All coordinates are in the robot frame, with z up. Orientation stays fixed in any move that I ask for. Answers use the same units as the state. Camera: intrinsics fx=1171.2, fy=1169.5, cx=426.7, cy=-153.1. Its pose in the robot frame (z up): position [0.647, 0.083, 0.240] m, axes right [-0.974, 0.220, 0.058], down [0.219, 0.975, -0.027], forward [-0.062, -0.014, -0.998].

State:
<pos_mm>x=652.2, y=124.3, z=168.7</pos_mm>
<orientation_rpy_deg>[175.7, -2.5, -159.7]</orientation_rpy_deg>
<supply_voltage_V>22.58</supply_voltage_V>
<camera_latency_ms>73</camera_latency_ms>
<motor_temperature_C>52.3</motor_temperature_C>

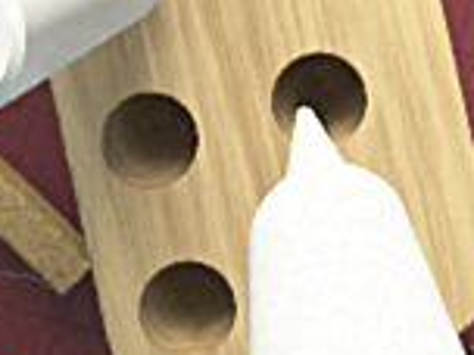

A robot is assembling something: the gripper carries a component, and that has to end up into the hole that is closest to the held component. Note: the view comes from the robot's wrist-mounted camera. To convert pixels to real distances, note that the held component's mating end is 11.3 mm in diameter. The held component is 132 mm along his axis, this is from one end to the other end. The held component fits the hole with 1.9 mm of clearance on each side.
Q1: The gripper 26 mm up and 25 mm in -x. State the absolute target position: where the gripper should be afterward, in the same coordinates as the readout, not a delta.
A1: x=627.2, y=124.3, z=194.7
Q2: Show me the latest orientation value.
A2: [175.7, -2.5, -159.7]
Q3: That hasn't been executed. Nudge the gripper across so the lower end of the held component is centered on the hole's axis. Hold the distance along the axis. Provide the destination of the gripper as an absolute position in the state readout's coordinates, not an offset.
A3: x=650.2, y=124.1, z=168.7
